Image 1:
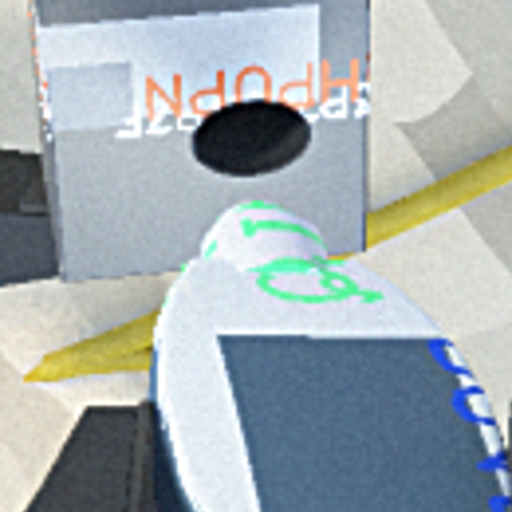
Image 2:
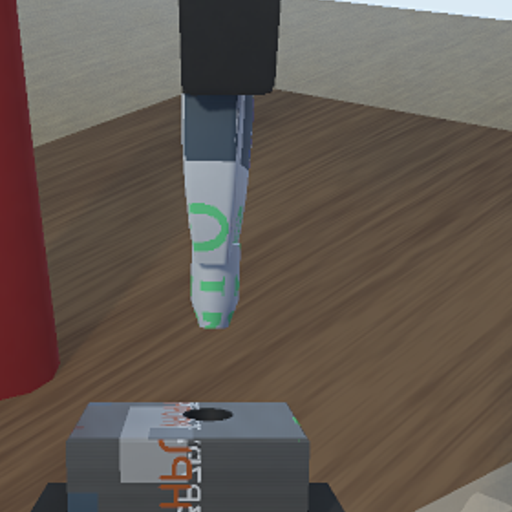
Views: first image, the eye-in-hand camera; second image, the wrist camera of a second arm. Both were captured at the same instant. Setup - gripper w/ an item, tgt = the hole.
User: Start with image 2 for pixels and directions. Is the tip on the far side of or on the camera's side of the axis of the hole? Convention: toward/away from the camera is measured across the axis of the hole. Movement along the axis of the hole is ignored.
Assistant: Camera's side
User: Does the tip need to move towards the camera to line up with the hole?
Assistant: No
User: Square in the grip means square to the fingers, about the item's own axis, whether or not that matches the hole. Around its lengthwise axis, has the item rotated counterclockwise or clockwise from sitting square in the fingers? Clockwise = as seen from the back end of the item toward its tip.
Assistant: Clockwise
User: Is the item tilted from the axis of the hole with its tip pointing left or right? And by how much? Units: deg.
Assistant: Left, 1.1 deg
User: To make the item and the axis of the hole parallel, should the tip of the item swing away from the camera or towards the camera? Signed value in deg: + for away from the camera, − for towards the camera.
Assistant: -0.3
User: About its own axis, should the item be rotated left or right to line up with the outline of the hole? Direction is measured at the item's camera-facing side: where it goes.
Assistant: Right
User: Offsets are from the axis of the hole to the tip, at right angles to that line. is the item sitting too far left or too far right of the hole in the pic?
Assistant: too far right
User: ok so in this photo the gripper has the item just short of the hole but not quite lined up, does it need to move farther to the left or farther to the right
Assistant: farther to the left
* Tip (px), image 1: [255, 223]
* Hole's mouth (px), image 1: [251, 138]
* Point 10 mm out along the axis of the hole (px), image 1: [268, 187]
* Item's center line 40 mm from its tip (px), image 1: [334, 485]
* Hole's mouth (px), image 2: [208, 414]
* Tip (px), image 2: [214, 326]
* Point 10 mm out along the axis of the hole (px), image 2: [208, 355]
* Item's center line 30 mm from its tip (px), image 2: [219, 131]
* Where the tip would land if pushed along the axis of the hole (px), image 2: [213, 416]
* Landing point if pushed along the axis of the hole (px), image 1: [231, 147]
